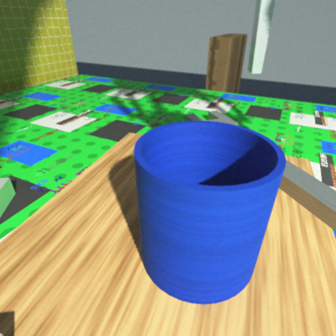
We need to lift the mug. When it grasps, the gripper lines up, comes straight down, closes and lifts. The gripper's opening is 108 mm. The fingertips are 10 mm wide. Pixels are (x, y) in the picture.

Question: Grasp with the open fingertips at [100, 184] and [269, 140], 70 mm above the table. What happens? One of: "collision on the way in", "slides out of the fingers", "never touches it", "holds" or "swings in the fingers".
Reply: holds
